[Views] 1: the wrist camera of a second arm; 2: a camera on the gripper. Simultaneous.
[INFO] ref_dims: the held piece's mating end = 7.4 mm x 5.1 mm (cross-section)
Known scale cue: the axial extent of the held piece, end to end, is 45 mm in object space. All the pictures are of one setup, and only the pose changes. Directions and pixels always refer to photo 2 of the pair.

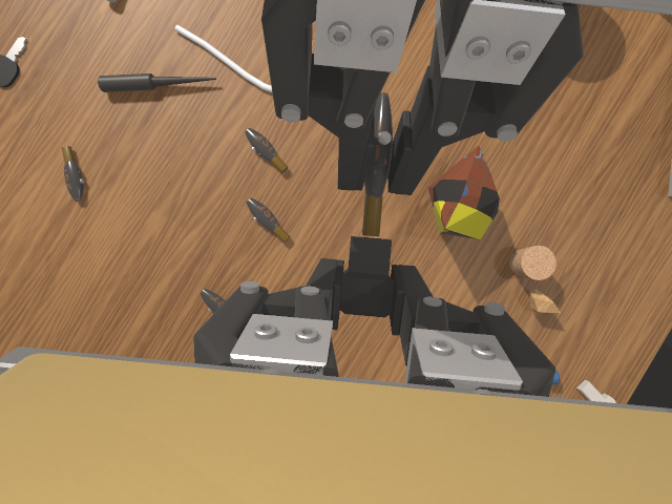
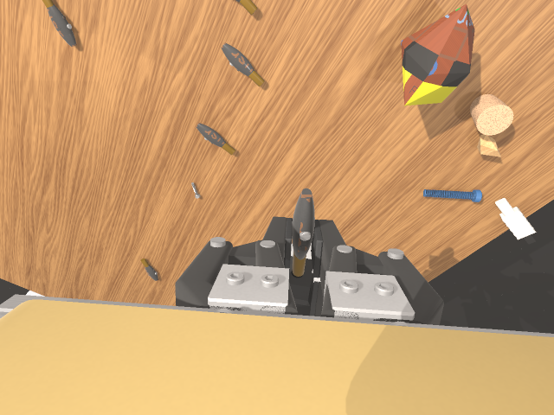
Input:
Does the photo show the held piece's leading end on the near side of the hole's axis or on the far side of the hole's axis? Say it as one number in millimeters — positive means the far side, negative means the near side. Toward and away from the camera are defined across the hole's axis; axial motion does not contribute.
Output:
0.0
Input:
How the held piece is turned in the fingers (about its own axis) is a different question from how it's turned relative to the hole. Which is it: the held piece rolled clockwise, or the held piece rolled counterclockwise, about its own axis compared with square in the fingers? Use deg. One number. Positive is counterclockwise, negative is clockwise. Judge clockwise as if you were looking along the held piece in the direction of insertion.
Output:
6
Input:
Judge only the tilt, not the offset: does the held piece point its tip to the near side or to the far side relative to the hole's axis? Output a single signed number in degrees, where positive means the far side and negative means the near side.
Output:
0
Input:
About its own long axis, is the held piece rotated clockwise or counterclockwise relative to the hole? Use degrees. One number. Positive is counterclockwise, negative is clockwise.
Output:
12
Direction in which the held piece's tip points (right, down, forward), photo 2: [-0.03, 0.72, 0.69]

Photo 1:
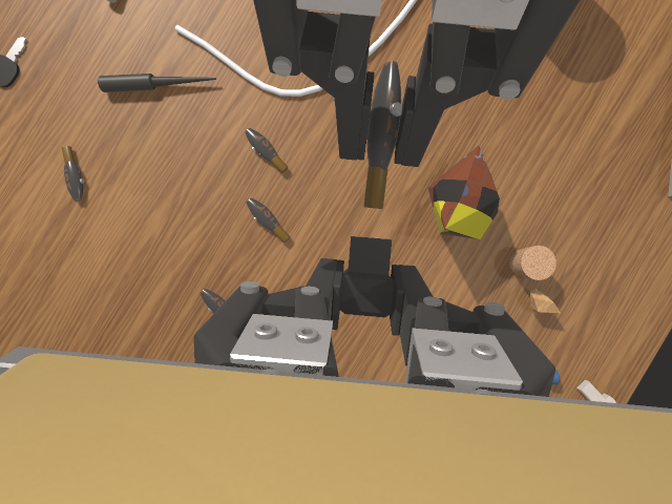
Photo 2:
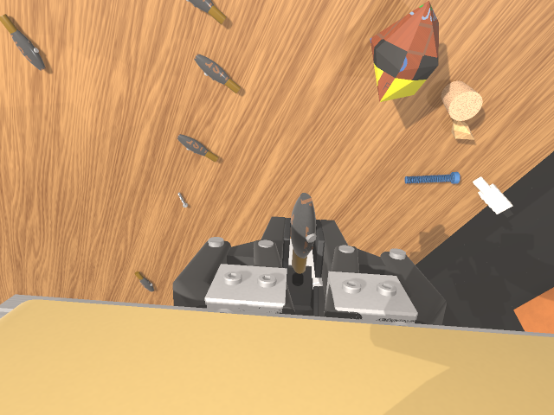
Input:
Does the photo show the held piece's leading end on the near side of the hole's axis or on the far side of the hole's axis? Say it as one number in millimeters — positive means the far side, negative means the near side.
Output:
0.1
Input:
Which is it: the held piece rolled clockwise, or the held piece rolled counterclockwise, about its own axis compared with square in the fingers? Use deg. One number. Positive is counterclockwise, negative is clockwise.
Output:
29
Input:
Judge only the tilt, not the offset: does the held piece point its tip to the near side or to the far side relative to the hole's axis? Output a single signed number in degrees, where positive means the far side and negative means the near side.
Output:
3
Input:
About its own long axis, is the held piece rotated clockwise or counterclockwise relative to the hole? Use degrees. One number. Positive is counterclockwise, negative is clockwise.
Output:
29
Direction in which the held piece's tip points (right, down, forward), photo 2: [-0.01, 0.66, 0.75]

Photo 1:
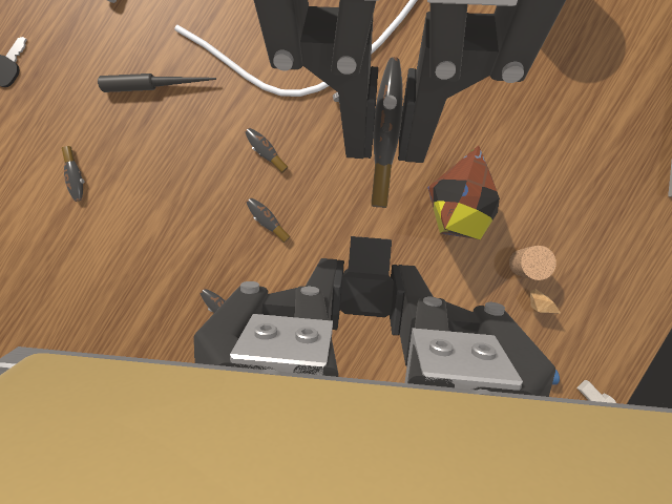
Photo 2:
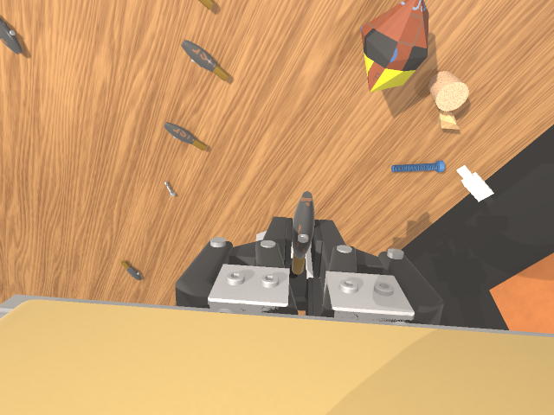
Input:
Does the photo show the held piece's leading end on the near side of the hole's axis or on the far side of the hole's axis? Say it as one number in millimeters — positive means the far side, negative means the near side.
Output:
-4.0
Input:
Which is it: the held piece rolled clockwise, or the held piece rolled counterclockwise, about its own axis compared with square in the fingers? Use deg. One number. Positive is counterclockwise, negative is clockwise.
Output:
0
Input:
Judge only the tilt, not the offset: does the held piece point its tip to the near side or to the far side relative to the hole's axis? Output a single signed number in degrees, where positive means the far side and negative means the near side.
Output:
-1
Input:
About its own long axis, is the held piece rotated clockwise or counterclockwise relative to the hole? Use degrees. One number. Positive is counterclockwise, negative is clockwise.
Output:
-2
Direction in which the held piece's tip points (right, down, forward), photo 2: [-0.03, 0.68, 0.74]

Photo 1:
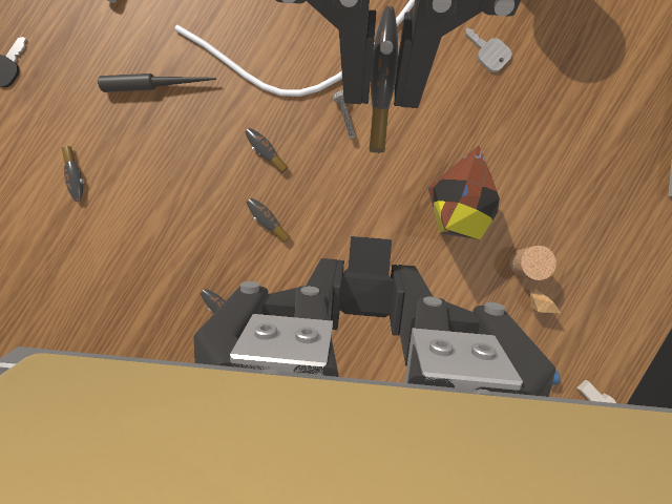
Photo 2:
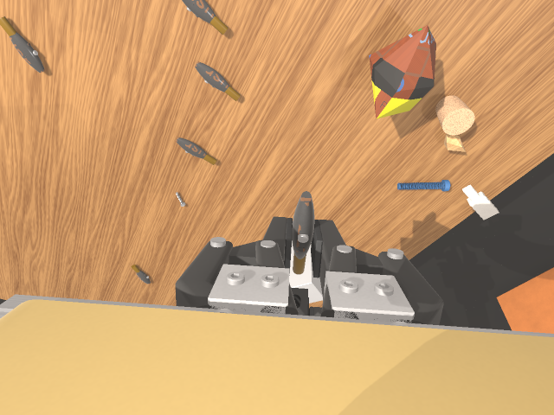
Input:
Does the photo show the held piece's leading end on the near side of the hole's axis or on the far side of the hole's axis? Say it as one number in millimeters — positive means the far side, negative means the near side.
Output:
2.1
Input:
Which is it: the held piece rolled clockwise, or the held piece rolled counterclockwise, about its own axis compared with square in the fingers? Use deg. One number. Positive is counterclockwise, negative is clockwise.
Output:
0
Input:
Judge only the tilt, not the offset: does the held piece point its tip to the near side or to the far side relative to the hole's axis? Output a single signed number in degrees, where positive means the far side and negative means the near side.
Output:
-1
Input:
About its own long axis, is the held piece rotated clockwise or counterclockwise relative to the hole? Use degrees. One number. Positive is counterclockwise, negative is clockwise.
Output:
0
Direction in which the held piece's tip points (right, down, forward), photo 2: [-0.02, 0.68, 0.74]

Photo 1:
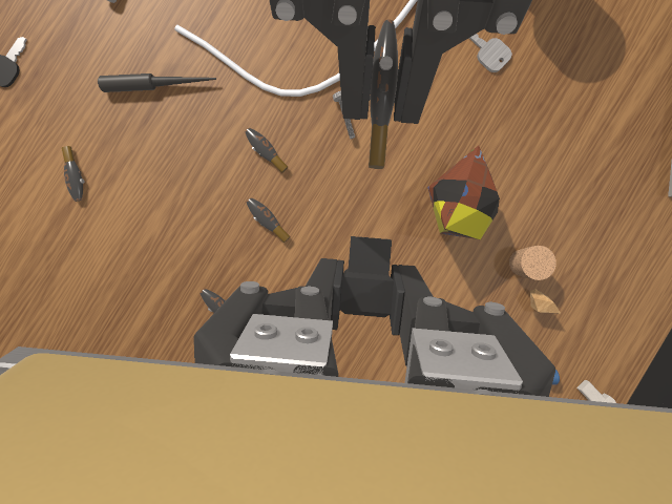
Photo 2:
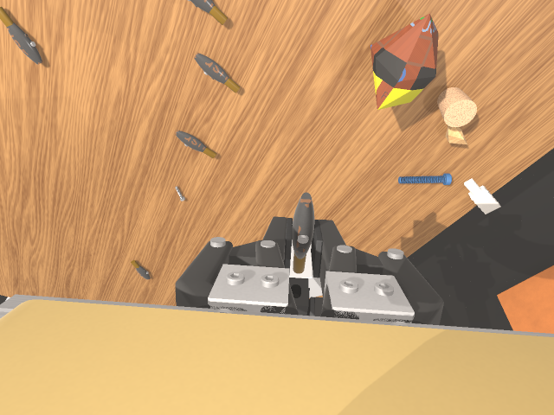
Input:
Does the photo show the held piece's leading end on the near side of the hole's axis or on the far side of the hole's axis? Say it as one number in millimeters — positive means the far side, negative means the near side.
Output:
0.0
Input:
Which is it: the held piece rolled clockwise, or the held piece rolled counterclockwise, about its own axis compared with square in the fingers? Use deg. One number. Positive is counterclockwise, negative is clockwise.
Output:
0
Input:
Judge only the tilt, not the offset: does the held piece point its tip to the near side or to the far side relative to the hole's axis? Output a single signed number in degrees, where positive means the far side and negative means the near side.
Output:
0
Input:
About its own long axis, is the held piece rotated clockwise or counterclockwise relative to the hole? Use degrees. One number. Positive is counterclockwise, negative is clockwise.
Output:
0
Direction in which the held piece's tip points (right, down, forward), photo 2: [-0.01, 0.66, 0.75]
